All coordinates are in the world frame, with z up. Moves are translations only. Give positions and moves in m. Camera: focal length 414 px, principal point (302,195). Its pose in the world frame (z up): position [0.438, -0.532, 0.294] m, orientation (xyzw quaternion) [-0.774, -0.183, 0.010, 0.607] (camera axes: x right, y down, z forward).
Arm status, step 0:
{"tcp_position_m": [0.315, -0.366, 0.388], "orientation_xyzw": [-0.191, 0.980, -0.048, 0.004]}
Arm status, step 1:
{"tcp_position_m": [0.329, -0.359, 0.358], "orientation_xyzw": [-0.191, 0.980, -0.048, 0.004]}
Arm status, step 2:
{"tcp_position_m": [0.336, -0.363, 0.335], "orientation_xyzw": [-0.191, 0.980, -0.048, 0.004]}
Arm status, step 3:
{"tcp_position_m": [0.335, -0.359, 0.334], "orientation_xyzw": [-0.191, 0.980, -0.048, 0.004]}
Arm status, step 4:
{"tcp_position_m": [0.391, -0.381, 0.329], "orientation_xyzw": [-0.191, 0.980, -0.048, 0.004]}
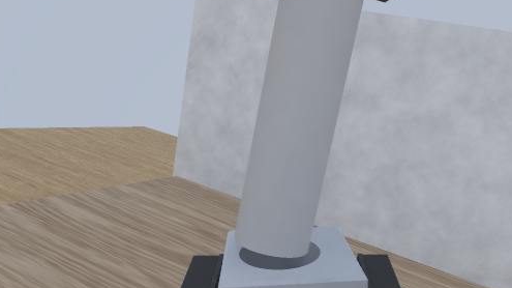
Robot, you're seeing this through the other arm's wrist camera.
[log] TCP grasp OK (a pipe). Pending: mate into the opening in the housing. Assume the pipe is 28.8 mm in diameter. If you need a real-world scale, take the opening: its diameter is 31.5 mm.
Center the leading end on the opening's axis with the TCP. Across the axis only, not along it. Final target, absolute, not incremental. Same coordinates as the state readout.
[0.394, -0.380, 0.330]
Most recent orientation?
[-0.191, 0.980, -0.048, 0.004]
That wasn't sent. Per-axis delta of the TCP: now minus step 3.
[0.056, -0.022, -0.005]
